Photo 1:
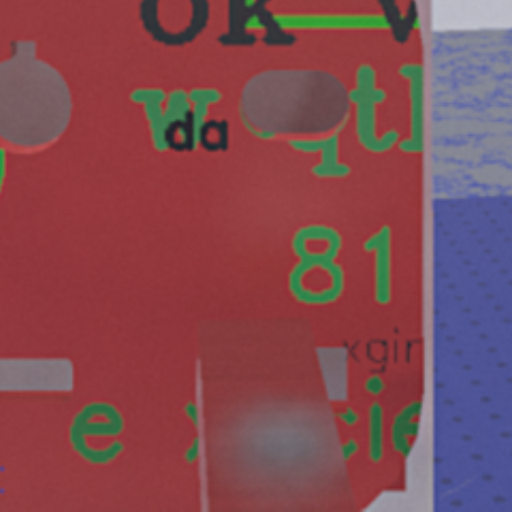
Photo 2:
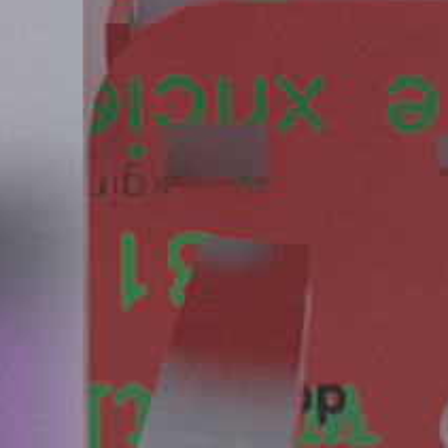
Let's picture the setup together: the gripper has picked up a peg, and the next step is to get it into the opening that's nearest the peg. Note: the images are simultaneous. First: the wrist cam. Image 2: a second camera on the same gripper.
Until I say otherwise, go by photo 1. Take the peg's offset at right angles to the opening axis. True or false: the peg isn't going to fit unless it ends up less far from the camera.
False
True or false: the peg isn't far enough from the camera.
True
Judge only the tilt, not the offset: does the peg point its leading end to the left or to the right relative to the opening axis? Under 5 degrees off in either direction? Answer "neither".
Left
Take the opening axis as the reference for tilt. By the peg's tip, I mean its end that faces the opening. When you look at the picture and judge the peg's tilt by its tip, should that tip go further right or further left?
The tip should go further right.
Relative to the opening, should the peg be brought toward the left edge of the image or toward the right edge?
It should be brought toward the right edge.
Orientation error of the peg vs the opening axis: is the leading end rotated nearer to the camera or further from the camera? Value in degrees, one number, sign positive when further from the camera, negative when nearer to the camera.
+1
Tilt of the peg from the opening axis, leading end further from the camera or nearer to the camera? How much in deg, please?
Further, 1 degree
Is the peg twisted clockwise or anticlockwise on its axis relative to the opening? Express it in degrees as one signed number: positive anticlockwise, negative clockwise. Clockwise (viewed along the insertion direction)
-2
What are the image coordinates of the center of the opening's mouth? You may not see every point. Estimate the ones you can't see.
(295, 380)
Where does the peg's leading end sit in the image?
(252, 353)
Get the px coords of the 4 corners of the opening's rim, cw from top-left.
(242, 348), (347, 348), (347, 413), (242, 413)
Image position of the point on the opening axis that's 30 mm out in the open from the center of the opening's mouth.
(284, 509)
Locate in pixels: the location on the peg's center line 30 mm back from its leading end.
(271, 486)
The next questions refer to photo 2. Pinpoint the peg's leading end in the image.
(256, 274)
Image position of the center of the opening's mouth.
(215, 154)
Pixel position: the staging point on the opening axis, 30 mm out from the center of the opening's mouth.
(221, 249)
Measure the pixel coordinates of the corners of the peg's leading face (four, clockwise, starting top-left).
(202, 236), (312, 244), (310, 313), (200, 304)
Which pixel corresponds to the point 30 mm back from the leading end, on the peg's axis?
(230, 407)
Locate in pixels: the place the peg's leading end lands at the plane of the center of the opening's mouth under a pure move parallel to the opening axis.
(250, 229)
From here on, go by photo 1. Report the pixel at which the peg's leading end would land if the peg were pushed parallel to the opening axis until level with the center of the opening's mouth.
(259, 306)
